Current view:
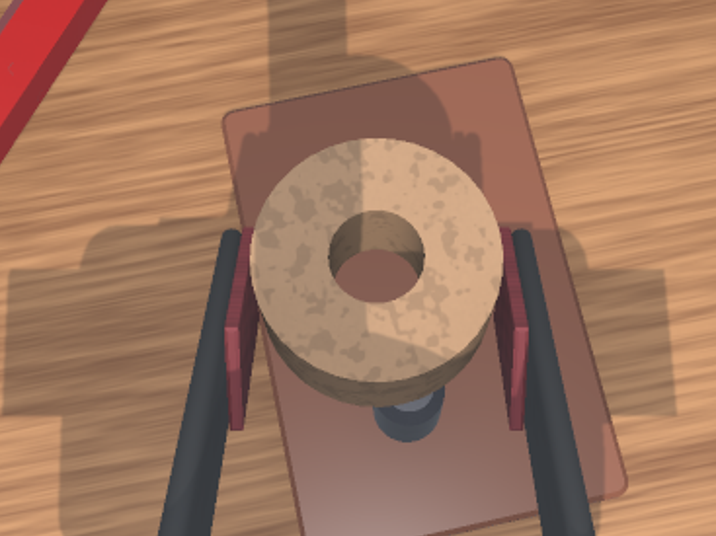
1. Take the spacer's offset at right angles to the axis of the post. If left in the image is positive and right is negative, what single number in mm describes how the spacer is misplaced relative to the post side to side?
+5.5 mm
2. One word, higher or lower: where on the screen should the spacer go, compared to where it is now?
lower
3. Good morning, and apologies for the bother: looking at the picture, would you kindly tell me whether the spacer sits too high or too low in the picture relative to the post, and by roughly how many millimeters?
Too high, by 10.0 mm
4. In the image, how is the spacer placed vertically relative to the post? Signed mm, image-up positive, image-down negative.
+10.0 mm
